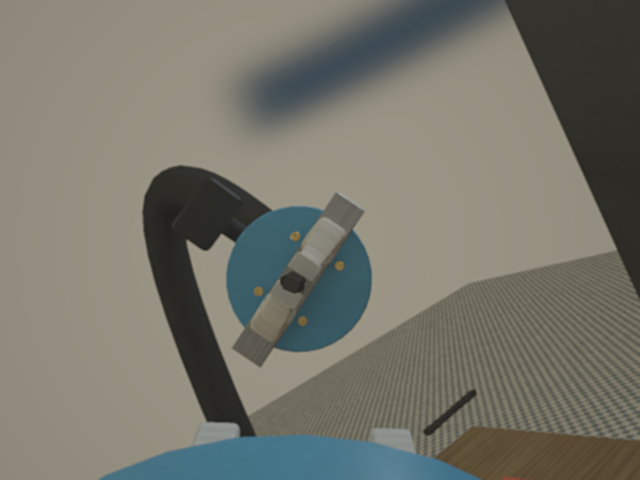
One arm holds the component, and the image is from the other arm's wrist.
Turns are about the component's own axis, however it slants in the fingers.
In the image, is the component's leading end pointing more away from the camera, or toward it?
toward

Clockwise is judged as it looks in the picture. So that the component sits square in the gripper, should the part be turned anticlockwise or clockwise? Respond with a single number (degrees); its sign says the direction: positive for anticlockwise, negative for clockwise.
-12
